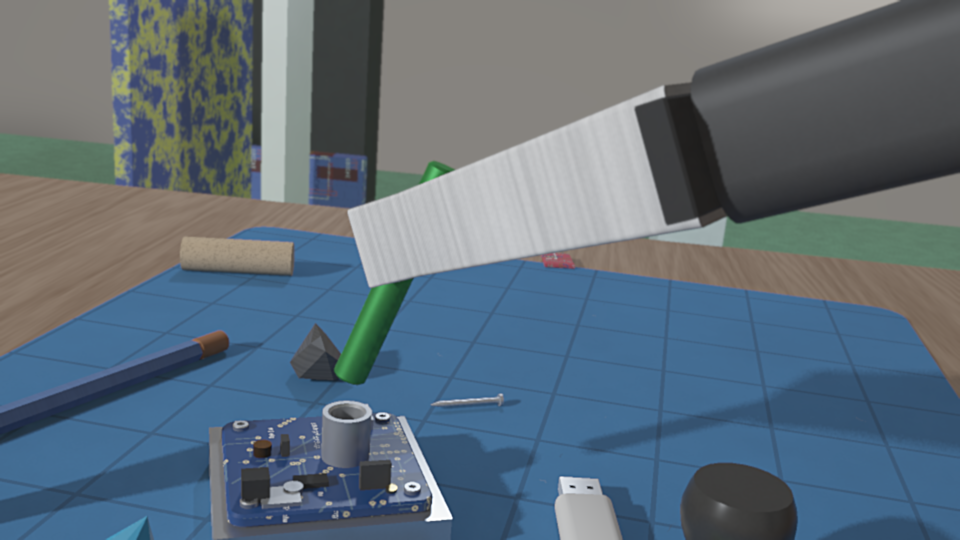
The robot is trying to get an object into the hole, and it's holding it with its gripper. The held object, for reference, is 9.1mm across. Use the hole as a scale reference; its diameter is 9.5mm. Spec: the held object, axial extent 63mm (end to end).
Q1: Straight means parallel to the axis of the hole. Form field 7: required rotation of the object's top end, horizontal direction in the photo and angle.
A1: Left, 20.9°
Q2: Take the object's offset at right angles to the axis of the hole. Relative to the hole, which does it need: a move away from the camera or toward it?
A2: away
